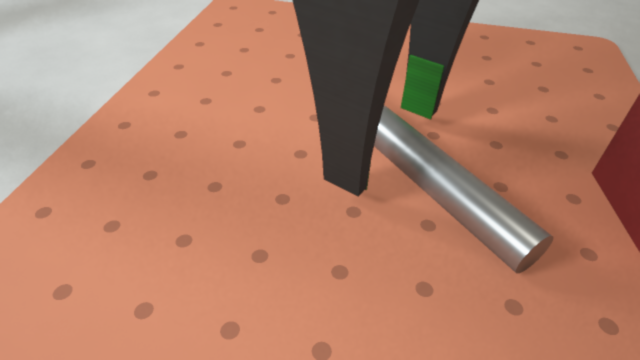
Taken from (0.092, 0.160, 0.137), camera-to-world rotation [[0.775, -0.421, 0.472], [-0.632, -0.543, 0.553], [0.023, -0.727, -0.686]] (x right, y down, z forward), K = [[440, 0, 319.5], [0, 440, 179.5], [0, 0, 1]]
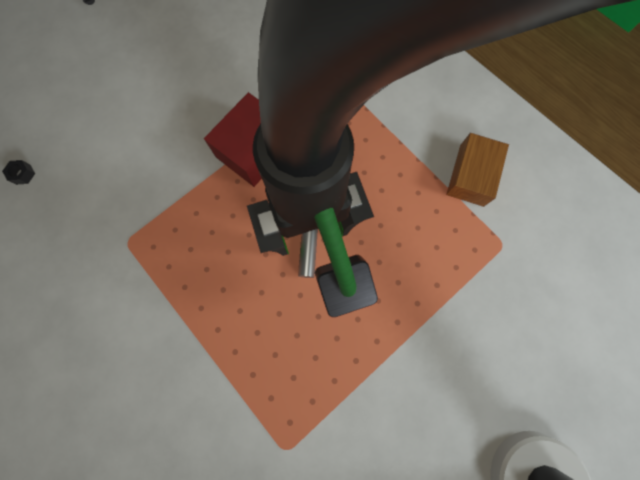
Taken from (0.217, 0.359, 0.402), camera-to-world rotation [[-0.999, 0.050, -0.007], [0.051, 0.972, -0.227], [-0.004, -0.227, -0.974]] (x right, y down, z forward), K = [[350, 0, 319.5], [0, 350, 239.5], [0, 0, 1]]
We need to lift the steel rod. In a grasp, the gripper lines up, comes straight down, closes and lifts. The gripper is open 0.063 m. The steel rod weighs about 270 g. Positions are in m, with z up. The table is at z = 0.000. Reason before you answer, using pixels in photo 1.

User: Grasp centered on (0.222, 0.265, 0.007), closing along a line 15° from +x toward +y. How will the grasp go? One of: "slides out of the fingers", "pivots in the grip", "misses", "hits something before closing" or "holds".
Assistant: Open fingertips: (349, 180) and (415, 114)
Their height above the table: 0.007 m
Way in: clear.
The fingers overlap it by 0.012 m from their tips.
Width at the pads: 0.025 m
Once gripped, the pads press on it head-on.
Weight: about 270 g
Center of mass: (418, 158), 0.020 m horizontally from the middle of where it's gripped
The pads can hold that.
Answer: holds
